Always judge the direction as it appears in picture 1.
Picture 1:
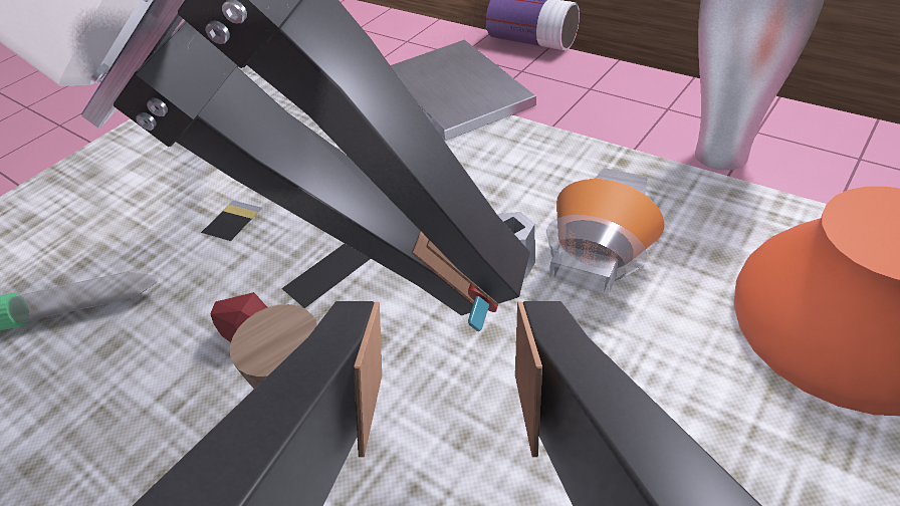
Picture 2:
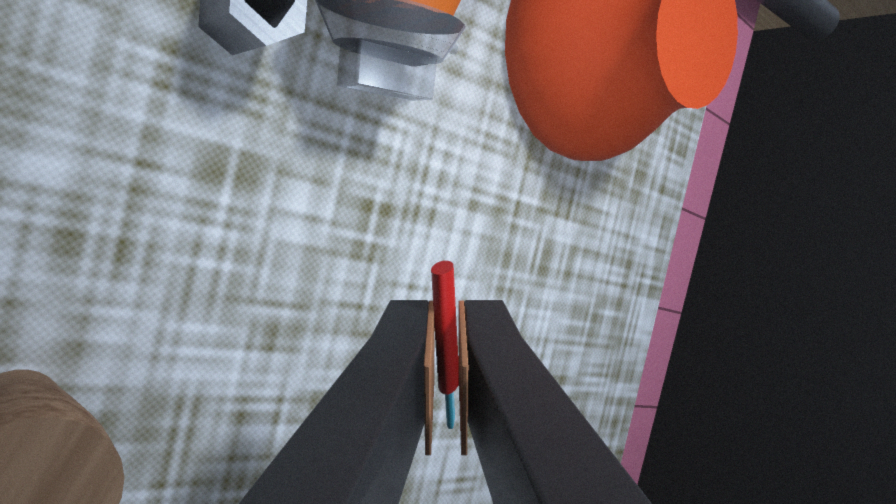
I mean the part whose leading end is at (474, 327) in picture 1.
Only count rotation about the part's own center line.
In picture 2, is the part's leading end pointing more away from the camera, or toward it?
away

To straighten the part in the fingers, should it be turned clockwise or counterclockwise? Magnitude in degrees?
clockwise, 6 degrees
